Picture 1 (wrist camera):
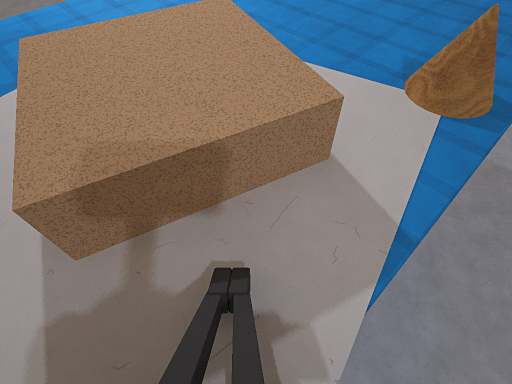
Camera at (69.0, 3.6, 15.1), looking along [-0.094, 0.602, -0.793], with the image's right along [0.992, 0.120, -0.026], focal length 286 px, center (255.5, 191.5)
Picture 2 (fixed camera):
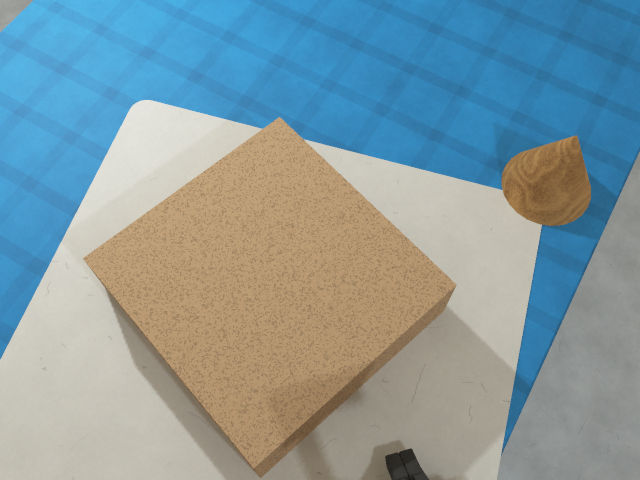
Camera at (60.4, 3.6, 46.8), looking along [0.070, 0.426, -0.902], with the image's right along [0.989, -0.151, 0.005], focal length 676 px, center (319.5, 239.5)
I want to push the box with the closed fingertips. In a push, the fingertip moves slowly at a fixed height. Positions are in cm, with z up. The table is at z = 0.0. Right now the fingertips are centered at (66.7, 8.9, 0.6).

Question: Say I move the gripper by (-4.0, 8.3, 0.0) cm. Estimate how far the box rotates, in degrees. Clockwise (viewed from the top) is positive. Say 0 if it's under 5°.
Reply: 0

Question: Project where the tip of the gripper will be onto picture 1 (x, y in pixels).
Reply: (196, 158)
